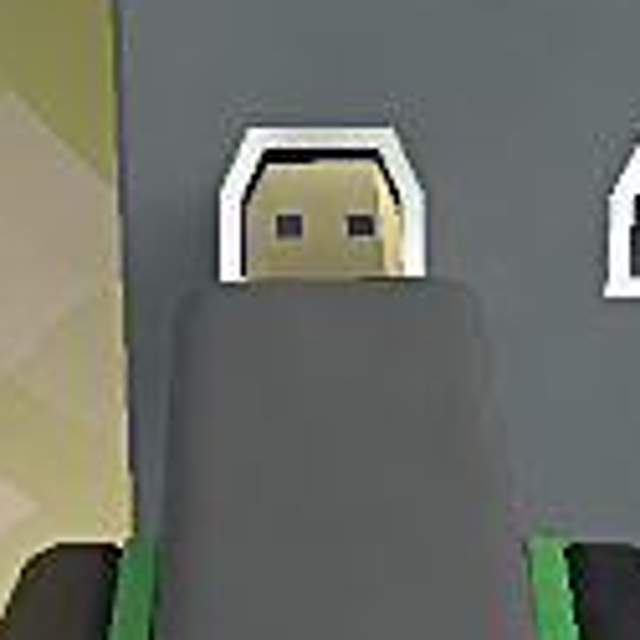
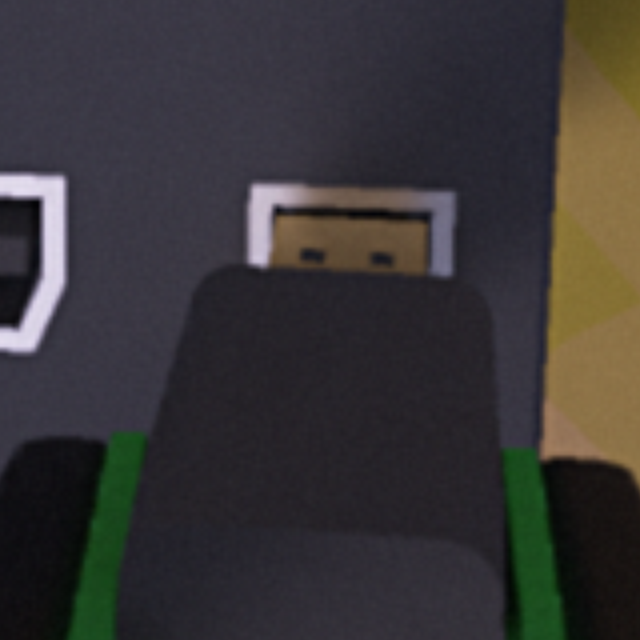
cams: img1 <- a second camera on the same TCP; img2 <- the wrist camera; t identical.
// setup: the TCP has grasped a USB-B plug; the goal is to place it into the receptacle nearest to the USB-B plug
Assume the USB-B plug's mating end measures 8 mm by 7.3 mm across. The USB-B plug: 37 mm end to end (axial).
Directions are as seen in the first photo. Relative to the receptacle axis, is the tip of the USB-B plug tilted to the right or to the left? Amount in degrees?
Left, 2°
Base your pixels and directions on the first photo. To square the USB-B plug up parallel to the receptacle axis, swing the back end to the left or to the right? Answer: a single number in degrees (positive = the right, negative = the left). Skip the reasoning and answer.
-2
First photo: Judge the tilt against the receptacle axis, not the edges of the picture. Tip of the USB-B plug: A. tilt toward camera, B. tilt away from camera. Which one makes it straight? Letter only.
B
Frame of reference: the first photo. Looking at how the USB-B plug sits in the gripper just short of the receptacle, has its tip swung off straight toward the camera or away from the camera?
Its tip has swung 5° toward the camera.
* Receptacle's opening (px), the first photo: [321, 213]
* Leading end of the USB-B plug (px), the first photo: [321, 217]
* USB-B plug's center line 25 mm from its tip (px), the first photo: [340, 587]
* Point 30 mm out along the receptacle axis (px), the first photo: [312, 624]
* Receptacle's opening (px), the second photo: [349, 275]
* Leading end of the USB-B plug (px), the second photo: [349, 283]
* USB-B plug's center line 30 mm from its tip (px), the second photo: [317, 578]
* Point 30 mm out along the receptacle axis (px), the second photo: [346, 630]
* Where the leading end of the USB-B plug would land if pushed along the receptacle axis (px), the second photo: [349, 277]
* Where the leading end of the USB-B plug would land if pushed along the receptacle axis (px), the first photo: [321, 211]
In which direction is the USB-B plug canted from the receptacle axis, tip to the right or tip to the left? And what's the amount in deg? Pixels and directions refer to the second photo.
Right, 2°
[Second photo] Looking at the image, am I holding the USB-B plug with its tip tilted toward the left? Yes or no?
No
